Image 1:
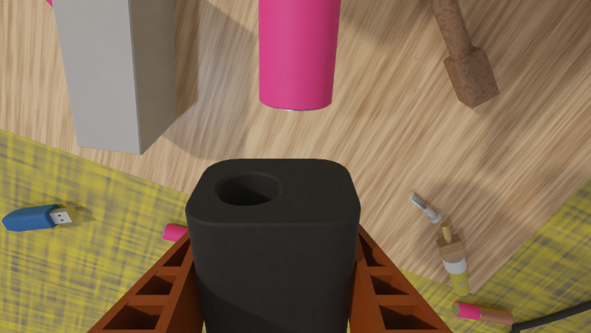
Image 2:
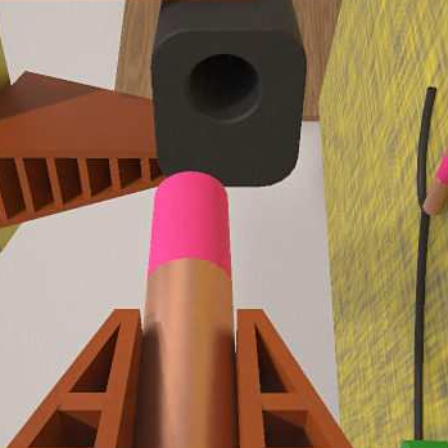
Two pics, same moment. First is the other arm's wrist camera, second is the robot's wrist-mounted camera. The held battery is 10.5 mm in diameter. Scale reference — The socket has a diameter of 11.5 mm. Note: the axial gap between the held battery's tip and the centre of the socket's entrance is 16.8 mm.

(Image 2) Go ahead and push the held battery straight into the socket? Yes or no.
No. Swing the held battery's tail end 2.2 degrees to the near side, pivoting on its tip. Shift the held battery 5 mm right and 8 mm to the near side. Then push it straight in.
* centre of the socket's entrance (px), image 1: (248, 187)
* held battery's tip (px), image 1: (295, 102)
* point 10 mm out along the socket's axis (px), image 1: (245, 135)
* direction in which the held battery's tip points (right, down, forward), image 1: [-0.04, 0.90, 0.43]
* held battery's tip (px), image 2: (191, 198)
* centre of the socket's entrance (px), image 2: (223, 89)
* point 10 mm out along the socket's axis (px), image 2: (224, 123)
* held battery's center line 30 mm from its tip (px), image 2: (187, 383)
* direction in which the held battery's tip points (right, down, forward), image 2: [-0.01, -0.65, 0.76]
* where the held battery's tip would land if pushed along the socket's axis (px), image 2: (194, 134)
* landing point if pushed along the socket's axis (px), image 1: (294, 201)

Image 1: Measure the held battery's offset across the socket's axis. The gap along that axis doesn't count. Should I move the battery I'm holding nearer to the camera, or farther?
I should move it farther.

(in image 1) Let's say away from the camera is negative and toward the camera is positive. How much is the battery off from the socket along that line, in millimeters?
+5 mm
